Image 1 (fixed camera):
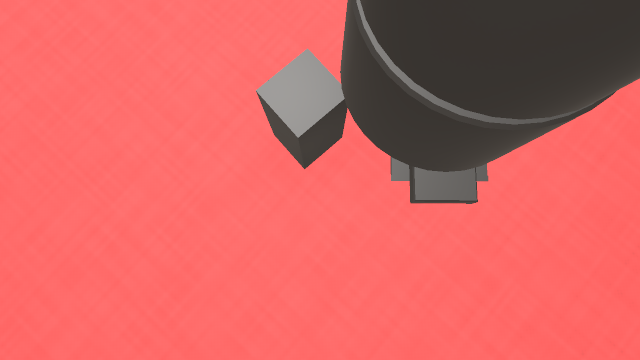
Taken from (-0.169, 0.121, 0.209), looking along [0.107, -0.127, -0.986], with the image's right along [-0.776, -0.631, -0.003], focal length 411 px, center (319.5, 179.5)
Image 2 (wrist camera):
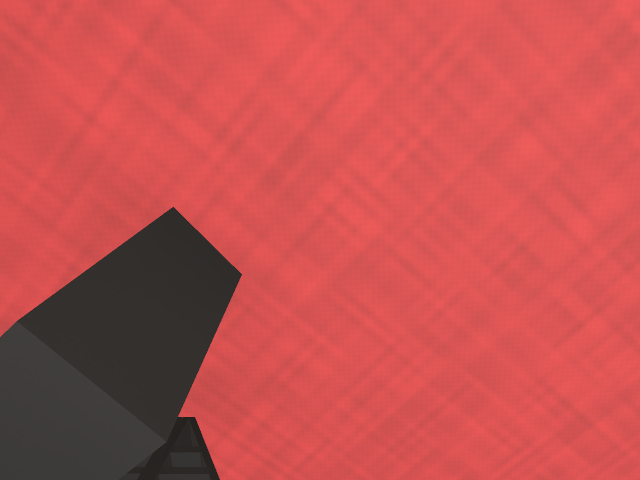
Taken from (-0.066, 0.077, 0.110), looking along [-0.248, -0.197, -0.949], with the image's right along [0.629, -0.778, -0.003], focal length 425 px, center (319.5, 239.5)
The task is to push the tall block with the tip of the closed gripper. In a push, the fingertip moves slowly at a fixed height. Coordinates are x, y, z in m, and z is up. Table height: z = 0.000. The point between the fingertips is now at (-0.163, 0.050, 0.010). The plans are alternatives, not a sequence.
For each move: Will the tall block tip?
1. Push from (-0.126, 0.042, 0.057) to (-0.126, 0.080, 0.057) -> Yes.
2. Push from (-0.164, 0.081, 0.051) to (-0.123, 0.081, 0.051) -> Yes.
